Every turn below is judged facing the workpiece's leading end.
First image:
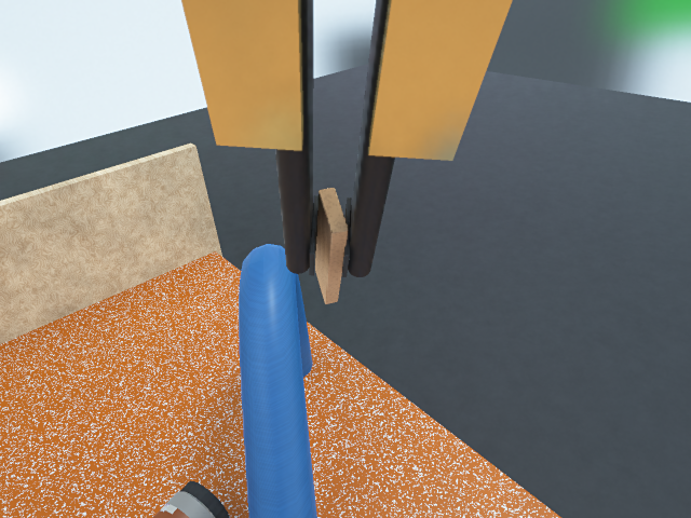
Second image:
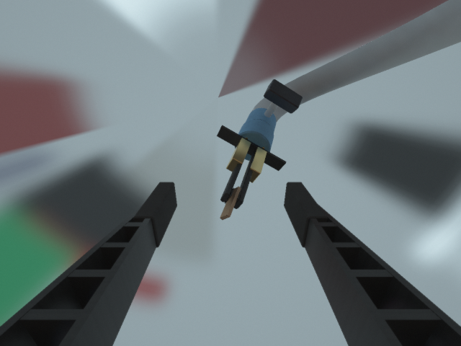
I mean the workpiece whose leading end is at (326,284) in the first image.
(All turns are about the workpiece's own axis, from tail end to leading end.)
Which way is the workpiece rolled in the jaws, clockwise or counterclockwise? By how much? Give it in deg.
clockwise, 18°
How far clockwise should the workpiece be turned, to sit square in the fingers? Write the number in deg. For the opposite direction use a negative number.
-18
